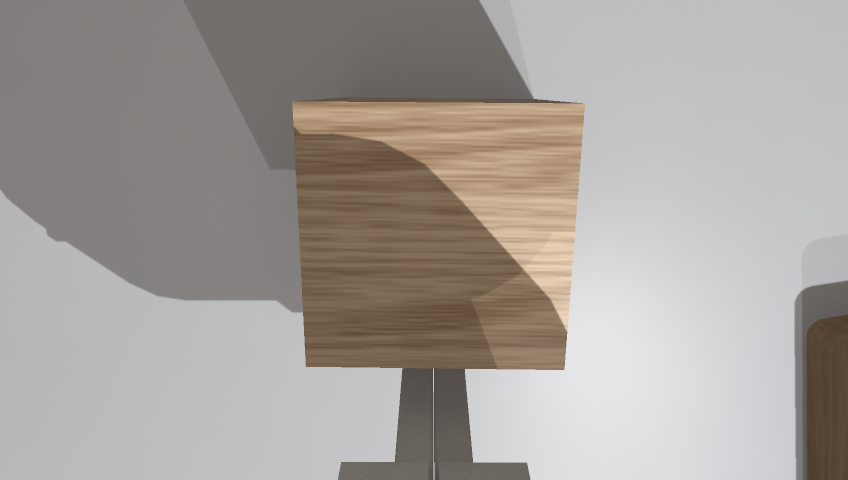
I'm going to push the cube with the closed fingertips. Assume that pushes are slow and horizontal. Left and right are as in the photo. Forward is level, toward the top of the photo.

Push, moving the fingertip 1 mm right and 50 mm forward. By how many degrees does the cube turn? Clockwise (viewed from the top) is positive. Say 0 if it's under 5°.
0

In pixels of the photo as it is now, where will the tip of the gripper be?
(436, 203)

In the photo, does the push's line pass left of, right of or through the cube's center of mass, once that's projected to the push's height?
Through it
